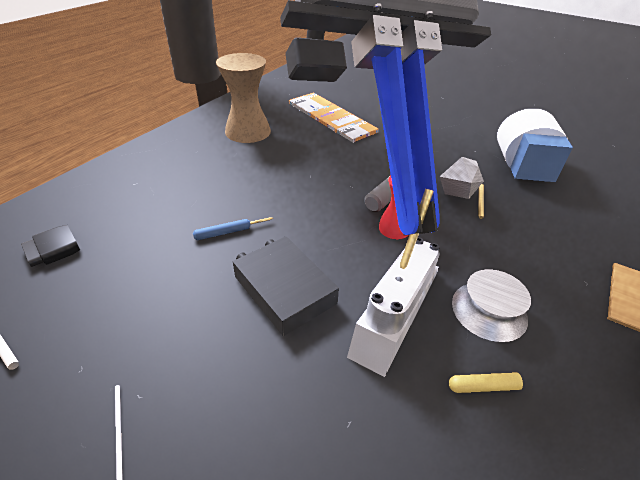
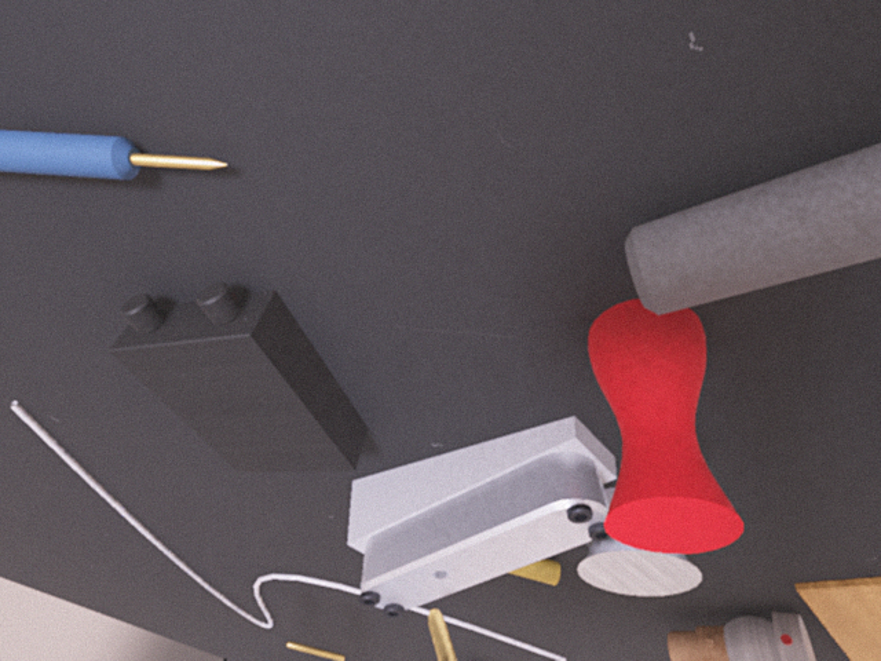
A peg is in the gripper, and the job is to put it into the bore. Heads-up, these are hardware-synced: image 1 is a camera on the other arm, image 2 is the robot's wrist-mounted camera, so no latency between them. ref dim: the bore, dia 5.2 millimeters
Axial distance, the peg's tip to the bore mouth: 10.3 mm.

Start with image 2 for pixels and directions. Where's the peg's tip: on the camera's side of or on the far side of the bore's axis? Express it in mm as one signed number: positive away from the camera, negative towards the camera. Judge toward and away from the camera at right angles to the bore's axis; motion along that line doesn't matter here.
2
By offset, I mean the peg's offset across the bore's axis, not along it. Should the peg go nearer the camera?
Yes
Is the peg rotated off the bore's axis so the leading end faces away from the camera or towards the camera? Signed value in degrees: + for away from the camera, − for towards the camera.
14
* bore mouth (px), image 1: [399, 279]
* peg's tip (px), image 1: [402, 268]
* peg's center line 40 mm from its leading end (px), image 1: [424, 203]
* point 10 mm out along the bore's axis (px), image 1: [403, 265]
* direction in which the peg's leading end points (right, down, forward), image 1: [-0.28, 0.94, 0.21]
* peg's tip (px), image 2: [433, 613]
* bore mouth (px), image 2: [440, 574]
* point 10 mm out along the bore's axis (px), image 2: [440, 608]
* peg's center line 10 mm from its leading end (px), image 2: [443, 644]
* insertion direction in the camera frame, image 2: [-0.01, -0.63, 0.77]
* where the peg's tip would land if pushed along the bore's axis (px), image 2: [433, 578]
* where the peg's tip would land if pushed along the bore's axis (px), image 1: [398, 281]
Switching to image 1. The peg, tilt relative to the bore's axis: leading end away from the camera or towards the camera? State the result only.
towards
